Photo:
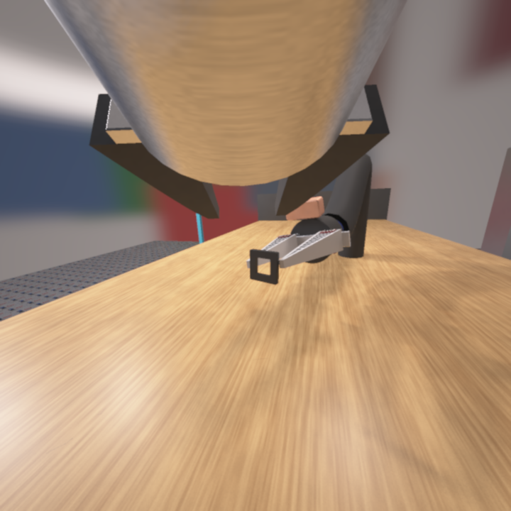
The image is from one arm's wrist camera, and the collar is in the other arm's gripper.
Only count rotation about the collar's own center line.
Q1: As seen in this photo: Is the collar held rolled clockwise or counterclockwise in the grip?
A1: clockwise
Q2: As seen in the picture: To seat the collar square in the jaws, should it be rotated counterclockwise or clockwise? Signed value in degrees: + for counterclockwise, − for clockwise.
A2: 9.4
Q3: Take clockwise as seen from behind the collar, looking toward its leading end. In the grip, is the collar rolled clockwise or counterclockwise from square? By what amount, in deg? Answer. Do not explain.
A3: counterclockwise, 9.4°
